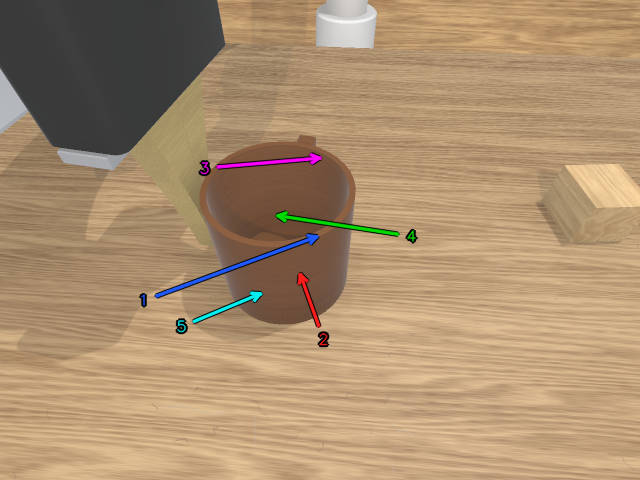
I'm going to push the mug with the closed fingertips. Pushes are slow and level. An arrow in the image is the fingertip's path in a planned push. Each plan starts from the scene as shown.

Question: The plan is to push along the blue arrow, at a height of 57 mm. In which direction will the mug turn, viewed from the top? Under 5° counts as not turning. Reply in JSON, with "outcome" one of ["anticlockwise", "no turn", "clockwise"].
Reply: {"outcome": "anticlockwise"}

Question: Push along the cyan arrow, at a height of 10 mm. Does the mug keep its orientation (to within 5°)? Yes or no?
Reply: No
